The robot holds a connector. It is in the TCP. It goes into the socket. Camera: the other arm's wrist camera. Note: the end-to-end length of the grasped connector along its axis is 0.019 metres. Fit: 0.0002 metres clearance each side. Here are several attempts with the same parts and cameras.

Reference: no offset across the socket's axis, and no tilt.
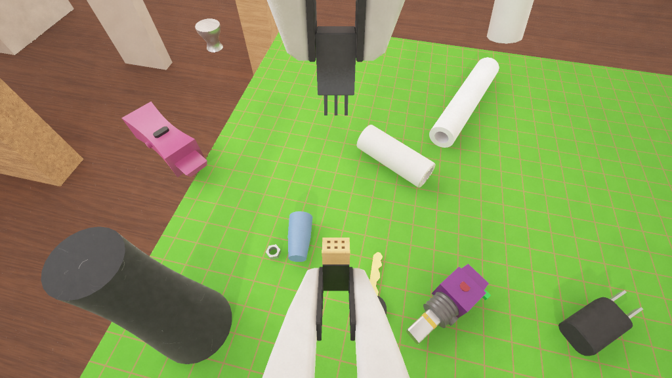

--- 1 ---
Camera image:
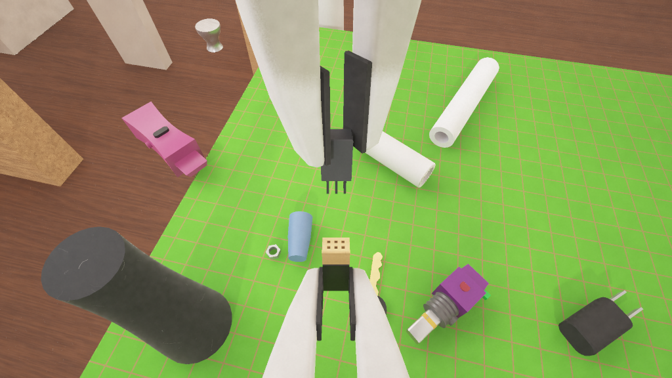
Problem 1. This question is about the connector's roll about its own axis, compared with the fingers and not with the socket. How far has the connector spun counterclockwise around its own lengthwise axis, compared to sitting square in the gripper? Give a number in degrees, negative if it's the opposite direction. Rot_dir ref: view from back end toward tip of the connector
-31
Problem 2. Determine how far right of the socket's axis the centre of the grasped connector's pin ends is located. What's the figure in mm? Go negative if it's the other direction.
0
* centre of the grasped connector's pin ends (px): (336,190)
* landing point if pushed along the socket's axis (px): (336,244)

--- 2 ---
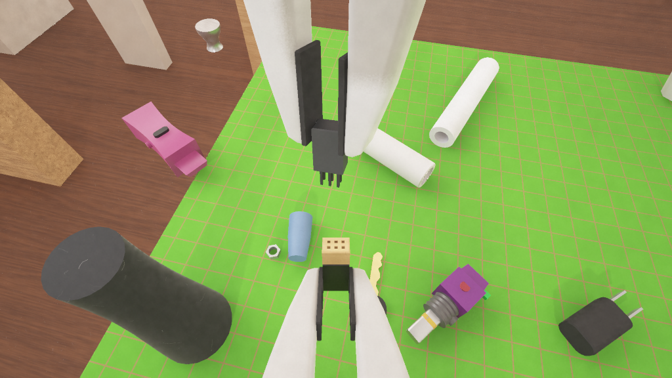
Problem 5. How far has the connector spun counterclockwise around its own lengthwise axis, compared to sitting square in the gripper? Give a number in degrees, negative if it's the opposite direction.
12
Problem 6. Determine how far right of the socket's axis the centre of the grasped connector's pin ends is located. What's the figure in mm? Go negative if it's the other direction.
-1
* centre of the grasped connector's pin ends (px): (331,182)
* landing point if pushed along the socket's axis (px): (331,243)

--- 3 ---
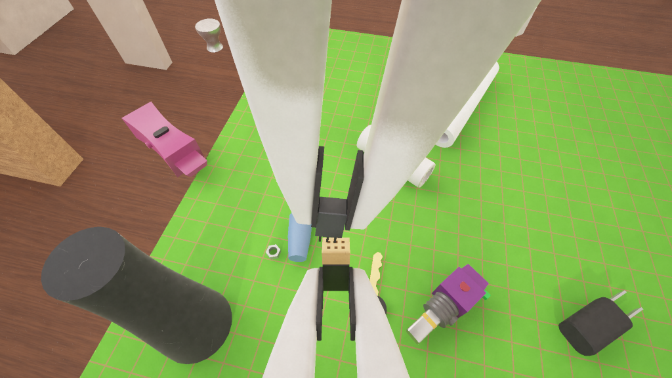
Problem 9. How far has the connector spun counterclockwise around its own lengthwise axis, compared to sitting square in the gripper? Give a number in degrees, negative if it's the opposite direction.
0
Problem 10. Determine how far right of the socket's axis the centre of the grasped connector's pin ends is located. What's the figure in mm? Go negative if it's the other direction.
-3
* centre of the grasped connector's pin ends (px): (327,238)
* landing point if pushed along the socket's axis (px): (327,246)

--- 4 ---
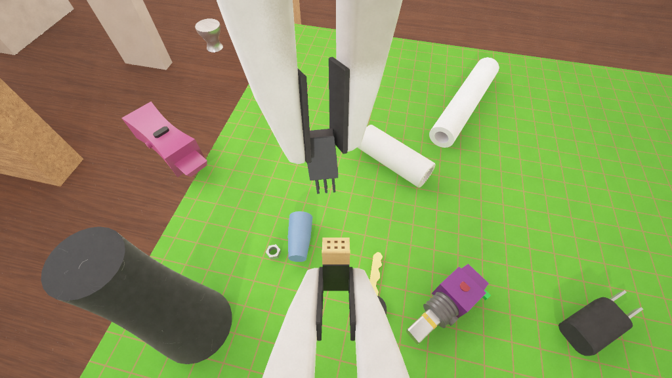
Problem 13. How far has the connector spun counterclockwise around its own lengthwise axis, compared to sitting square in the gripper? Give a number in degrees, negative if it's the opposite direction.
-23
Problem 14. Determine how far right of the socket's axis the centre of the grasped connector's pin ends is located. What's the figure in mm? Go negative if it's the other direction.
-3
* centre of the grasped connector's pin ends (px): (326,190)
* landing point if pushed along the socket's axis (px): (327,237)

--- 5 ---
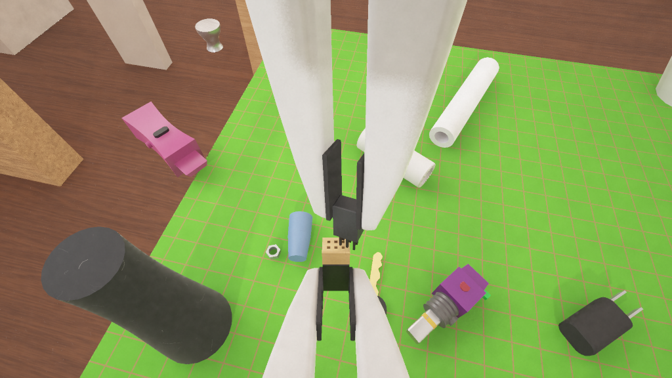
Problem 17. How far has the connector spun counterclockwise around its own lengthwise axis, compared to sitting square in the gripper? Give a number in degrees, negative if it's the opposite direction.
0
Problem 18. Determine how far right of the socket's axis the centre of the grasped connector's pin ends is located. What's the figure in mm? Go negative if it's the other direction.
4
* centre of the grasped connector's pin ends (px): (348,244)
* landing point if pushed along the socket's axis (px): (348,245)

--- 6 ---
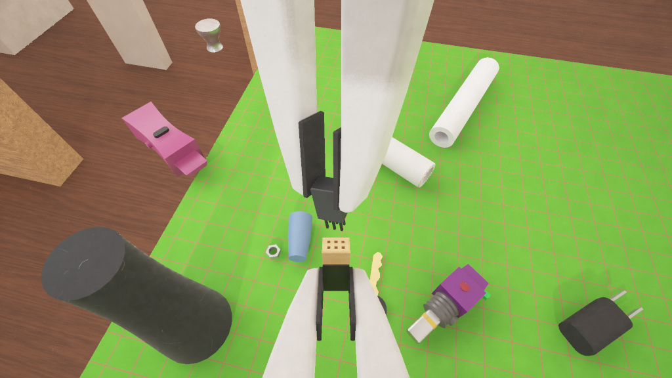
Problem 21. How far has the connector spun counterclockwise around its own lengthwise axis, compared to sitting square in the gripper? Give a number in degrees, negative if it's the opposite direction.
14
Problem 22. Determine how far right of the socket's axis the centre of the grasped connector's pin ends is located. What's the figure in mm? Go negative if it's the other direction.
0
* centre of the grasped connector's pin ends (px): (336,226)
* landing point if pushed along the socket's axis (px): (336,244)

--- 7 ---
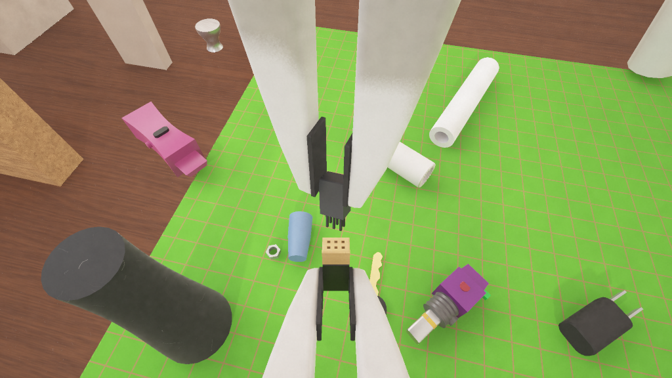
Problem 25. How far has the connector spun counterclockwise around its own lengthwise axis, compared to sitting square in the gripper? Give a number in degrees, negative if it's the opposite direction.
-5
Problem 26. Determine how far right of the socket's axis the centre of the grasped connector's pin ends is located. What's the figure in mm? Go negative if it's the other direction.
0
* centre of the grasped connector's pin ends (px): (335,226)
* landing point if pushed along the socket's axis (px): (335,238)
